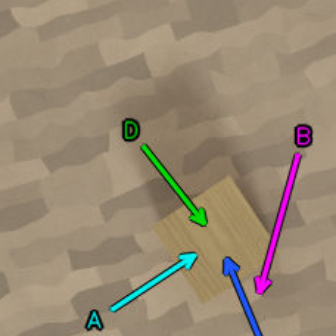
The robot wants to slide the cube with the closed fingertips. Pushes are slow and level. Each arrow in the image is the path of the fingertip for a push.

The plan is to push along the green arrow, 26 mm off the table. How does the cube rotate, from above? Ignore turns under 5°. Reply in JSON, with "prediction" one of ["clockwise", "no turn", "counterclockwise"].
{"prediction": "no turn"}
